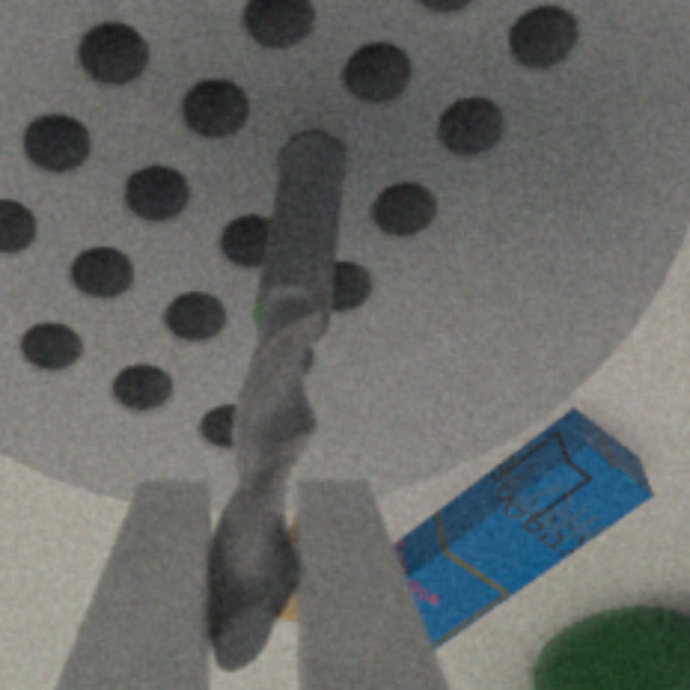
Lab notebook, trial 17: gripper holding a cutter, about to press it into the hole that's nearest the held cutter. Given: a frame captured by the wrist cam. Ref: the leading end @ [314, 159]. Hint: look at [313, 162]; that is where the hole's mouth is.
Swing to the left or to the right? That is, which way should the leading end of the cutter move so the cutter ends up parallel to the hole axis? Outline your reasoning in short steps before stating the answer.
Leading end at [314, 159]
50 mm back along its center line: [285, 353]
If it were straight, that would be at [345, 373]
The difference has a component of 56.3 px to the left
At about 8.38 px/mm, that's 56.3 / 8.38 = 6.7 mm
Its back end leans asin(6.7 / 50) = 8° that way, so its leading end points to the right
Answer: Left

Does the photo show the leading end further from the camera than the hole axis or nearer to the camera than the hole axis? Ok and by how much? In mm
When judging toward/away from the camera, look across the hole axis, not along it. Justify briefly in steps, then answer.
Leading end at [314, 159], hole at [313, 162]
Gap along the axis ≈ 3.1 mm
Pushed straight in, it lands at [312, 149]
Its miss has a component of 13.5 px nearer to the camera
Scale that way ≈ 5.73 px/mm
Offset = 13.5 / 5.73 = 2.4 mm
Answer: Nearer, 2.4 mm

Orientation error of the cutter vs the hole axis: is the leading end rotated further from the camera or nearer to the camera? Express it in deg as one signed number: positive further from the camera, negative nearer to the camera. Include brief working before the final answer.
Leading end at [314, 159]
50 mm back along its center line: [285, 353]
If it were straight, that would be at [345, 373]
The difference has a component of 25.1 px nearer to the camera
At about 6.53 px/mm, that's 25.1 / 6.53 = 3.8 mm
Its back end leans asin(3.8 / 50) = 4° that way, so its leading end points further from the camera
Answer: 4
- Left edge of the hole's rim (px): [280, 167]
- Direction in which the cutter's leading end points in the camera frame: [0.10, -0.53, 0.84]
